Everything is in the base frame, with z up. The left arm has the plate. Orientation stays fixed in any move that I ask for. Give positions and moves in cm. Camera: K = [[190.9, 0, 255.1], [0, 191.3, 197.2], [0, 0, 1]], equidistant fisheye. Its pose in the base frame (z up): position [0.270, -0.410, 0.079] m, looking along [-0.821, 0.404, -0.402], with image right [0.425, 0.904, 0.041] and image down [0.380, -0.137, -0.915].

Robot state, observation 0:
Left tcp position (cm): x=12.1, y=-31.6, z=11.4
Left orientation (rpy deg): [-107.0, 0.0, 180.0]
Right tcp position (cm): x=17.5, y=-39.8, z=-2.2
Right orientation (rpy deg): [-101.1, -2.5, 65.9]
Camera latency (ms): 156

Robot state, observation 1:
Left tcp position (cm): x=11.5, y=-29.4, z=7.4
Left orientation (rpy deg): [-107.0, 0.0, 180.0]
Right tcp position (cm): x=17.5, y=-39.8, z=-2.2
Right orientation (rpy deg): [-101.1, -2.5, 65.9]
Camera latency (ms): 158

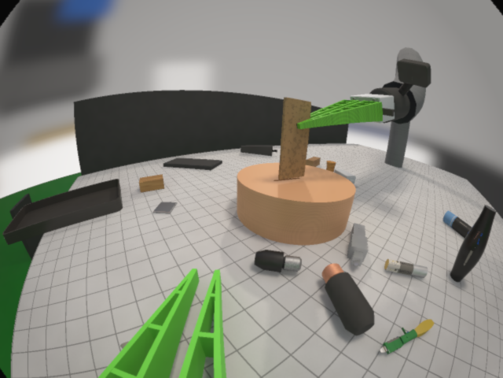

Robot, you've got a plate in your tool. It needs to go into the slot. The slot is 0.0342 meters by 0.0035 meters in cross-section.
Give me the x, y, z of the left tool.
x=11.5, y=-29.4, z=7.4
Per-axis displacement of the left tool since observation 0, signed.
x=-0.6, y=2.2, z=-4.0
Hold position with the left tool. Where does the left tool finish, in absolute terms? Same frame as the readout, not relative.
x=11.5, y=-29.4, z=7.4
